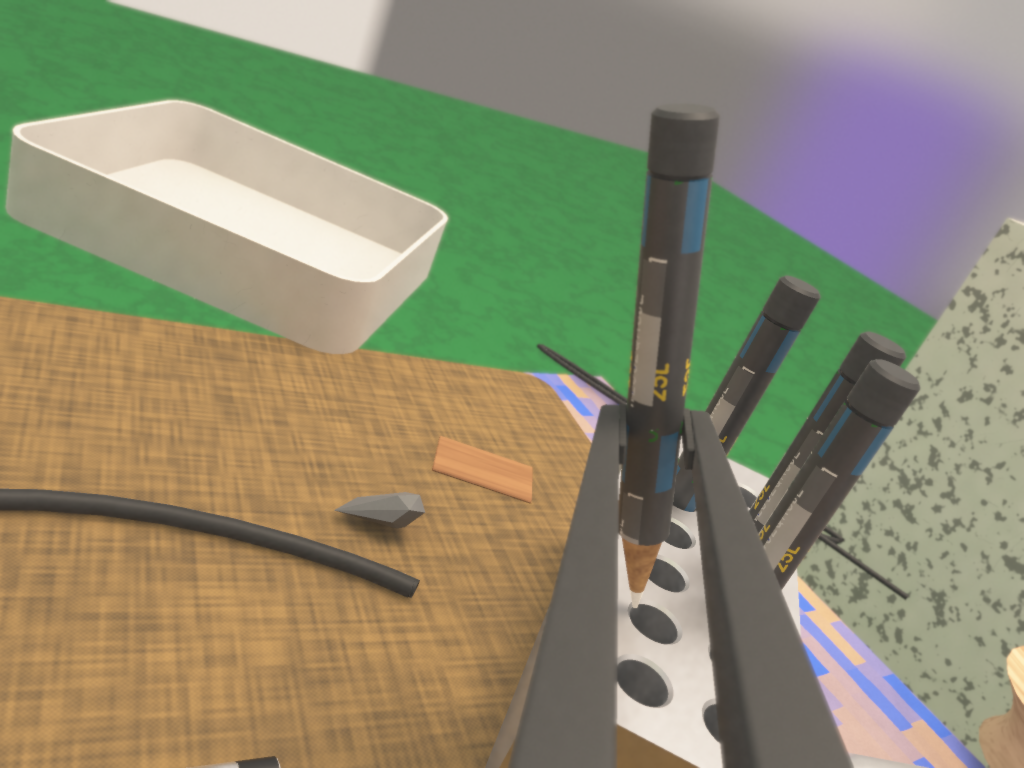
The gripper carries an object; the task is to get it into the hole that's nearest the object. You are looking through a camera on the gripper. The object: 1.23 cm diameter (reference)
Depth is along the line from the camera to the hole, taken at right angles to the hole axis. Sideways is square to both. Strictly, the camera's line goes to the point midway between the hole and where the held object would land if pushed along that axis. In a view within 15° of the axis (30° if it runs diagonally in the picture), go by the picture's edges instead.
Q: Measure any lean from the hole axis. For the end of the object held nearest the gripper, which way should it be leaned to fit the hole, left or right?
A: right
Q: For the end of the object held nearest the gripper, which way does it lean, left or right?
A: left
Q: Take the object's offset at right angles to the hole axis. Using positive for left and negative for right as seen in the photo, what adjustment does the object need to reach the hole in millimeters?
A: -5.9 mm
